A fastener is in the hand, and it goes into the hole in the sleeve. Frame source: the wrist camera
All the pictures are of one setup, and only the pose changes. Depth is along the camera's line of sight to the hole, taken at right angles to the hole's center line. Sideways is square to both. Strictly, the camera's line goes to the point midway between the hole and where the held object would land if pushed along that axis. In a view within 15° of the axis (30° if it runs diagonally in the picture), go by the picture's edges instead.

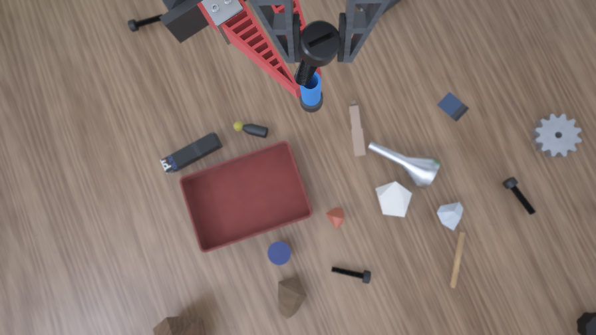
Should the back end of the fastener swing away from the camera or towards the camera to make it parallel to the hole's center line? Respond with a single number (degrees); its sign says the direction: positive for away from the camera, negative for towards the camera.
+3
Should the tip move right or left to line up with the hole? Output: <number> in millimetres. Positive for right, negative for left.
+3.9

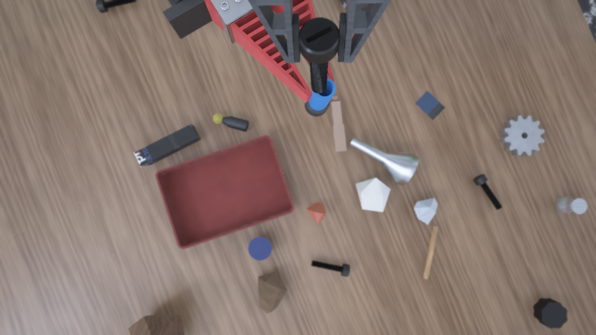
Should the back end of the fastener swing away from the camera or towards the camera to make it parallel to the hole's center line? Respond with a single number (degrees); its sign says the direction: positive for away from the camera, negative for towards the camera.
-5
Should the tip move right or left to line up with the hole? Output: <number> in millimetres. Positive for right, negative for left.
+3.1

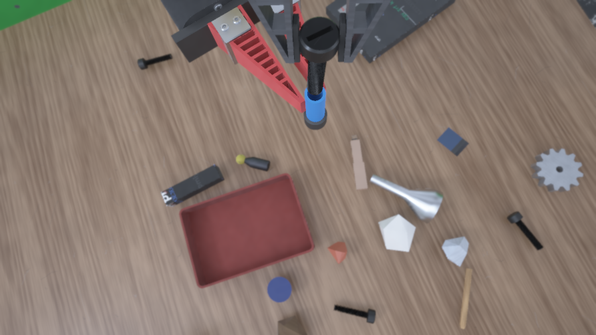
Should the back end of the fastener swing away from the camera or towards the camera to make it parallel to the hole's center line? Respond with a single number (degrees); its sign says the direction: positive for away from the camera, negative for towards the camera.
0
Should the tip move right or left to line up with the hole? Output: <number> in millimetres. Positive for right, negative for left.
+0.1

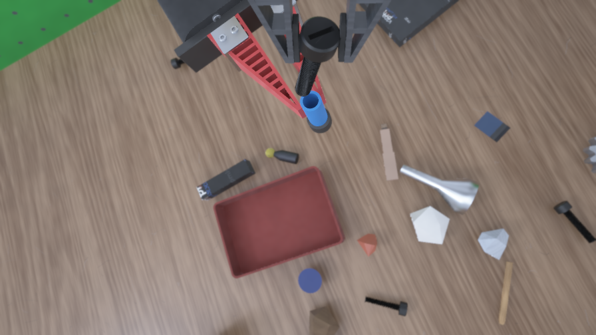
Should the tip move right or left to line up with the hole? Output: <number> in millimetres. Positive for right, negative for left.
+1.1
